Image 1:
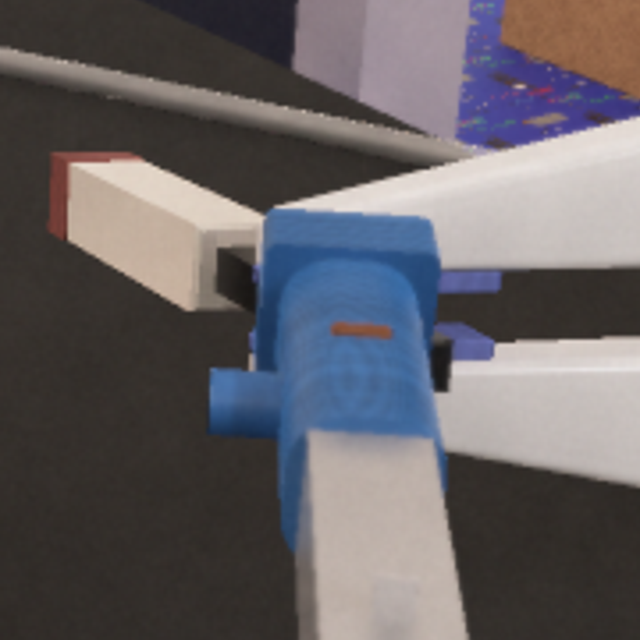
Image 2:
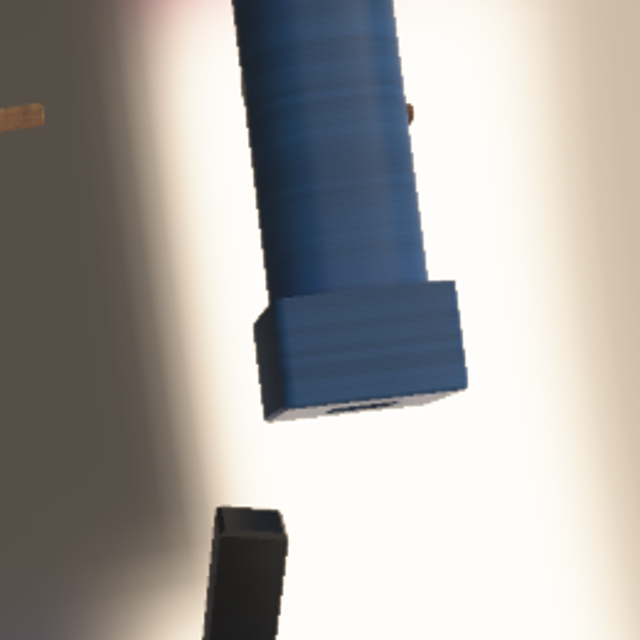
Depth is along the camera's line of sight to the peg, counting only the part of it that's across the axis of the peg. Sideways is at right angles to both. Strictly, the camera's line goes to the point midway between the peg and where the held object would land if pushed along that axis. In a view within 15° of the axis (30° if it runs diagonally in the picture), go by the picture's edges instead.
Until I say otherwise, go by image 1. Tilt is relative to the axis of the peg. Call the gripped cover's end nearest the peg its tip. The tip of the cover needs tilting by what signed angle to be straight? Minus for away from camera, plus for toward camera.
+18°

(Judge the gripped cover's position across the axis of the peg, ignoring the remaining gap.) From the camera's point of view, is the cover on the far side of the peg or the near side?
The near side

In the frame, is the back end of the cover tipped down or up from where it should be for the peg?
down

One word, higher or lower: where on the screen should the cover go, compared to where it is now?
lower

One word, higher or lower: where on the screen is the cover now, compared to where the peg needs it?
higher
